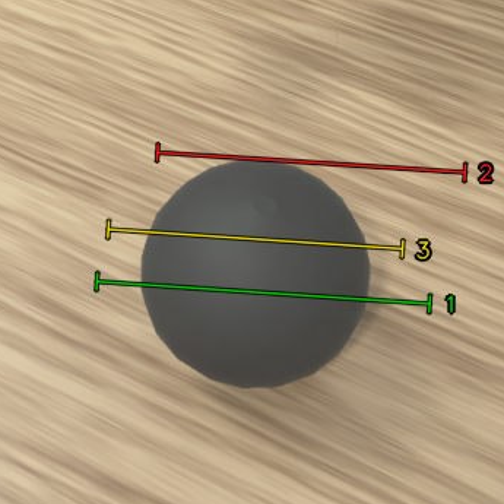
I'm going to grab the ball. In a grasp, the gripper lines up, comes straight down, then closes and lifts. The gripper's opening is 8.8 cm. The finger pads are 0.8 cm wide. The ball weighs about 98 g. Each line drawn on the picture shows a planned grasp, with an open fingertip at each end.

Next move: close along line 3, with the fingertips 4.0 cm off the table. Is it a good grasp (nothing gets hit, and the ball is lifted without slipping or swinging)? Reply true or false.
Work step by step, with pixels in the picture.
Open fingertips: (108, 229) and (402, 248)
Way in: clear.
The fingers overlap it by 2.7 cm from their tips.
Width at the pads: 6.4 cm
Once gripped, the pads press on it about 15° from head-on.
Weight: about 98 g
Center of mass: (254, 273), 0.8 cm horizontally from the middle of where it's gripped
The pads can hold that.
Answer: true
